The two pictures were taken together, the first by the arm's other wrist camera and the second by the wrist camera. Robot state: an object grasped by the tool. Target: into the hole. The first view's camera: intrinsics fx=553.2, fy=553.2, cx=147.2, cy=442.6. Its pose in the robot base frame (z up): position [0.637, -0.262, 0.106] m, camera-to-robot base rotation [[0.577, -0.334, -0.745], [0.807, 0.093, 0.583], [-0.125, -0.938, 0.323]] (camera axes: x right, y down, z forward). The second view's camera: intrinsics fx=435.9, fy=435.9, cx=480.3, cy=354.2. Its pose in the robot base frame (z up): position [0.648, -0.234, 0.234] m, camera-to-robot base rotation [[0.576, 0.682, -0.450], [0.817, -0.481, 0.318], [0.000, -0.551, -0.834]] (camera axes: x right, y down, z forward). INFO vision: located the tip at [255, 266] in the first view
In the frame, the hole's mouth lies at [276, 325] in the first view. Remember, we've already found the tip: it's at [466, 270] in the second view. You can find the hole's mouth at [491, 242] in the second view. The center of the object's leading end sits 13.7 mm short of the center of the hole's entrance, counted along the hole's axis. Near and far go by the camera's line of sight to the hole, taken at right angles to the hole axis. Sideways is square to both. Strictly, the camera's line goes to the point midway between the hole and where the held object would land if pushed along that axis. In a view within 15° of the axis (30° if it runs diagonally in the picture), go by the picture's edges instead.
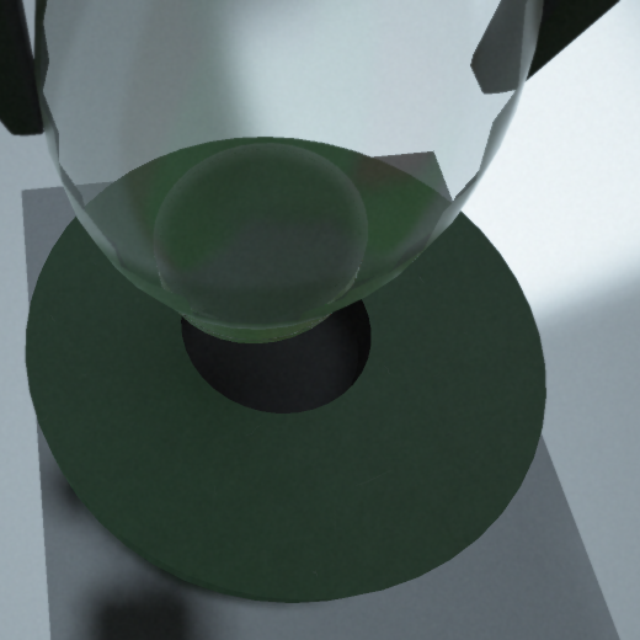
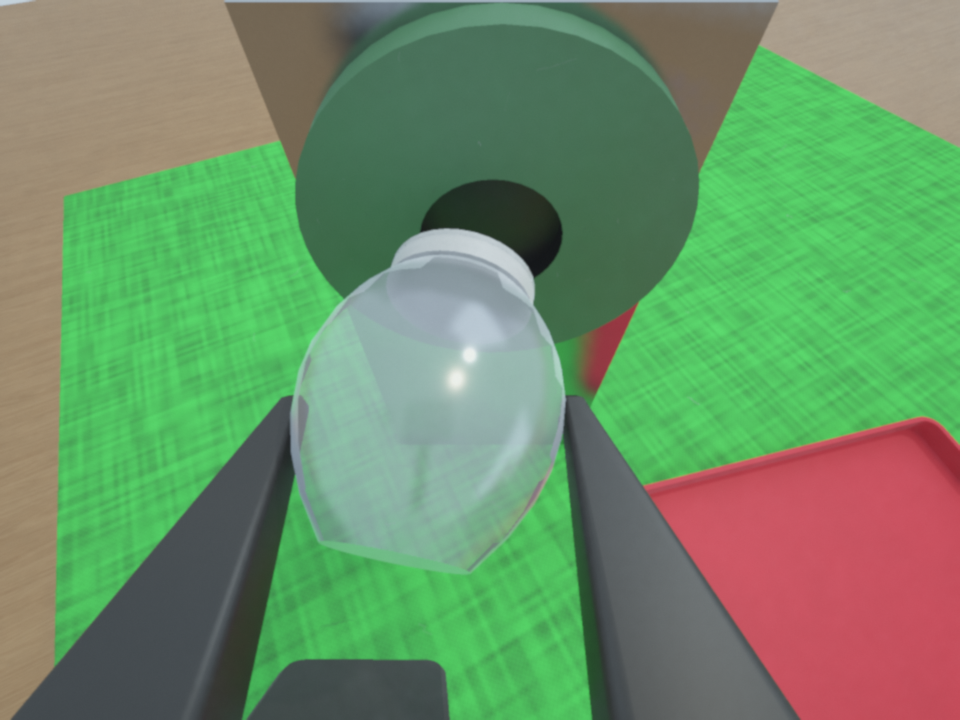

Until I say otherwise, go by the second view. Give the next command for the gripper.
Swing the object's tail end 9.7° right and 2.7° to the near side, pivoting on its tip. Shift the object 5.9 mm right and 3.8 mm to the far side. Then guide it straight in.
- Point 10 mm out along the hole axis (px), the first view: [289, 294]
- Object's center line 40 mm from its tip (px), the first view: [267, 38]
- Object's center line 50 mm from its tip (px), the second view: [412, 489]
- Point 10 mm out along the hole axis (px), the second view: [491, 271]
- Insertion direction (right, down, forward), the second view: [0.00, -0.83, 0.55]
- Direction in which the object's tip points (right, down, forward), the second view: [0.17, -0.85, 0.50]
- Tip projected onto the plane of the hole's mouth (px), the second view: [467, 230]
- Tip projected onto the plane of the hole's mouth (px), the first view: [241, 311]
